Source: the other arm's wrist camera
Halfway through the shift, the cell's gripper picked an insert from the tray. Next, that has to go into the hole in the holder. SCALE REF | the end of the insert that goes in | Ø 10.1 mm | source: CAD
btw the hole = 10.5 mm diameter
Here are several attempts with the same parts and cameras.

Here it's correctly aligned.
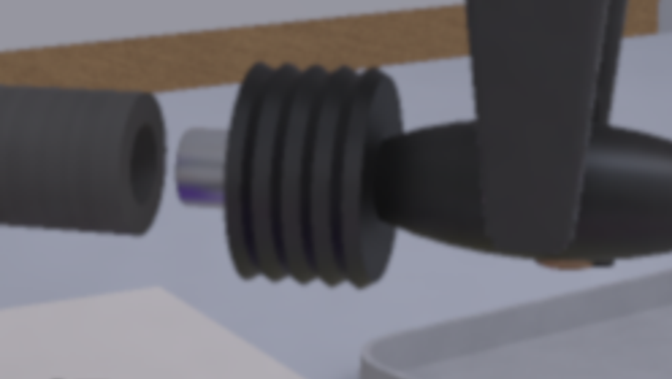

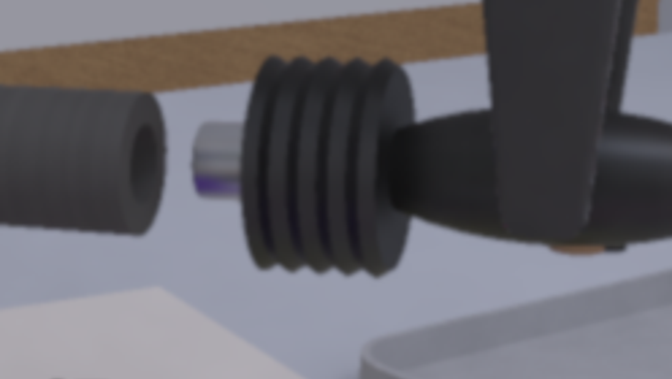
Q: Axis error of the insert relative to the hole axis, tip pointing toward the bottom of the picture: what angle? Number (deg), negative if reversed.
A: 1
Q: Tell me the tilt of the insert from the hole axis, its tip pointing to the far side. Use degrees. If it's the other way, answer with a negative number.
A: 0
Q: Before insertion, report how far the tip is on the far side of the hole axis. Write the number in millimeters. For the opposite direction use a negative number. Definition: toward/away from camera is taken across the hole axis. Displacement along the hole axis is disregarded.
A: 3.9

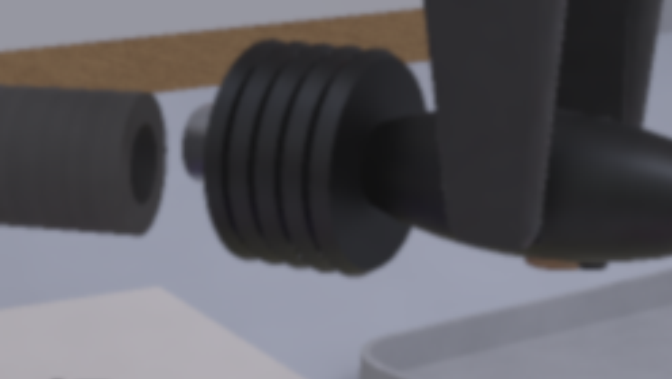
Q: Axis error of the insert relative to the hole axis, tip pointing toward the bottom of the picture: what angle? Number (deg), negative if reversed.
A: -3
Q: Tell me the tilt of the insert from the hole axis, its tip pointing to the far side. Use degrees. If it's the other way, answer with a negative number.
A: 15
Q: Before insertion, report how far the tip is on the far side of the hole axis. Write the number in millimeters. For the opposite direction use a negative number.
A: -1.4
